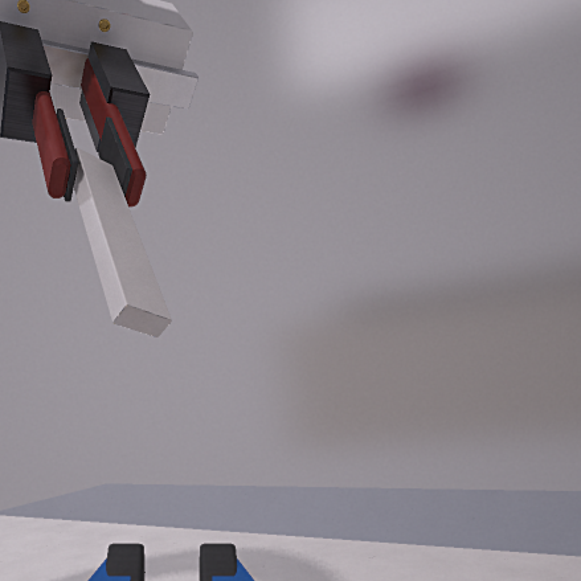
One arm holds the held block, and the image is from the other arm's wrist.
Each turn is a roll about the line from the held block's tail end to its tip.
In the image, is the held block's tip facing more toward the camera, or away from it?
Toward

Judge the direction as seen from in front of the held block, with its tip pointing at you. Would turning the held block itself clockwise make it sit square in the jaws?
No
